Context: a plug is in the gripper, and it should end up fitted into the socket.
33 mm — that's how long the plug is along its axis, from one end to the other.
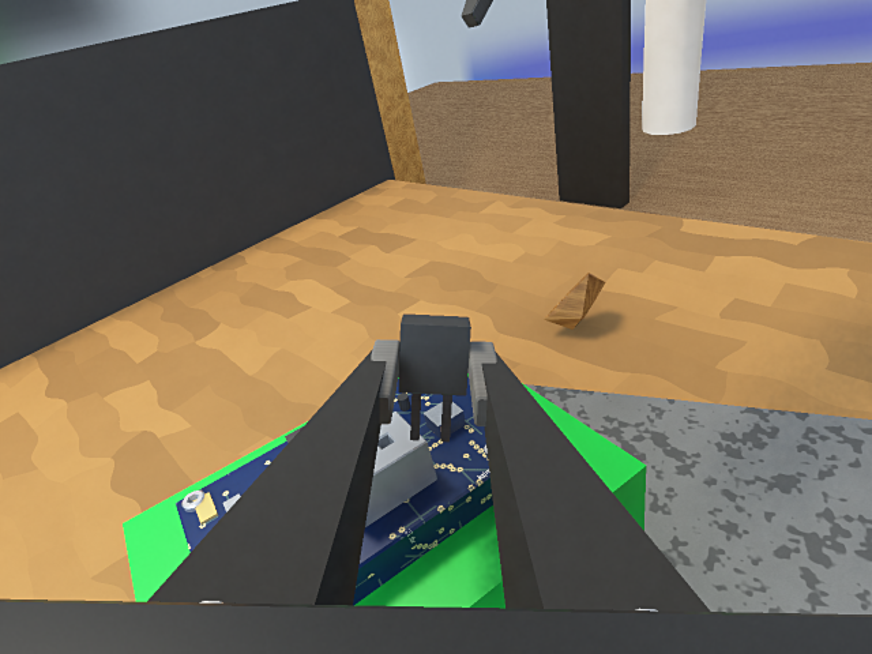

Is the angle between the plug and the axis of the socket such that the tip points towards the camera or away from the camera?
Towards
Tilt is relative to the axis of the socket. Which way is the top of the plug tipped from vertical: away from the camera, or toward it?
away
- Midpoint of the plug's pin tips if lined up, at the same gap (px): [369, 440]
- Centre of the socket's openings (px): [372, 448]
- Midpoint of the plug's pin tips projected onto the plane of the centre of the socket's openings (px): [431, 446]
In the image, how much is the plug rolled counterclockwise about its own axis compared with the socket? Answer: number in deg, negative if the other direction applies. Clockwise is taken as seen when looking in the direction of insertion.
-32.9
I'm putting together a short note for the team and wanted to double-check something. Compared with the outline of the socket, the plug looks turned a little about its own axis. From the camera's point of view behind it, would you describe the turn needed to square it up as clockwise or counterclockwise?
Counterclockwise
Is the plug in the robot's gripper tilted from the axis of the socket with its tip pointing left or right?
Left
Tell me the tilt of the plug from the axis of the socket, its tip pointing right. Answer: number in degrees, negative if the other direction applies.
-17.2
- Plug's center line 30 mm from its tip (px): [435, 330]
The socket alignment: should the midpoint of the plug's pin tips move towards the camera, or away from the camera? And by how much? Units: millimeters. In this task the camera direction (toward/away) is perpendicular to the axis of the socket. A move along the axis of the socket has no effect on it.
Away, 6.8 mm
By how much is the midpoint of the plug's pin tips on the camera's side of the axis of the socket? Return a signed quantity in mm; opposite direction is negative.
6.8
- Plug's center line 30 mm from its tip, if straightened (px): [405, 347]
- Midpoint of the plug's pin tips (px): [429, 439]
